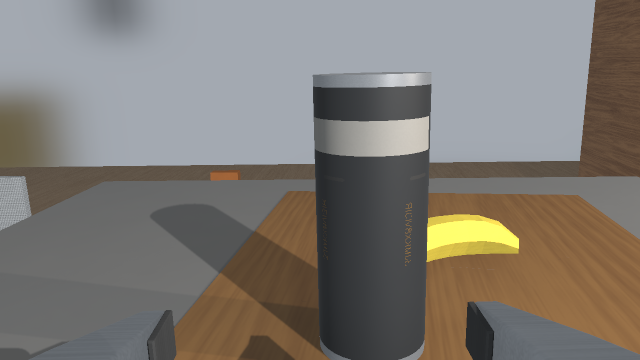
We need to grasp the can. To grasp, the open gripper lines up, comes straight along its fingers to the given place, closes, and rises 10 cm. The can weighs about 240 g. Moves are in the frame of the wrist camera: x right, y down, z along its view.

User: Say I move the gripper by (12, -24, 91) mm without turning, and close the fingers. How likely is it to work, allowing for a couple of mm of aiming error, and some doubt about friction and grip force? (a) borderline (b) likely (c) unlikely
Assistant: a

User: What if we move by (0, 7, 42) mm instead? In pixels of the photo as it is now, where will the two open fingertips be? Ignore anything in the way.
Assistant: (209, 314) and (431, 307)

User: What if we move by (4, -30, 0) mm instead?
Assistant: (190, 222) and (481, 214)

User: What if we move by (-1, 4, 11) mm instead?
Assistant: (182, 333) and (451, 325)

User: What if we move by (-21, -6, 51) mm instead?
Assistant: (158, 275) and (370, 269)

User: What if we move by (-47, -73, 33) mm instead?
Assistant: (66, 91) and (301, 85)

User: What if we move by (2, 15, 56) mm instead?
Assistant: (222, 327) and (429, 321)
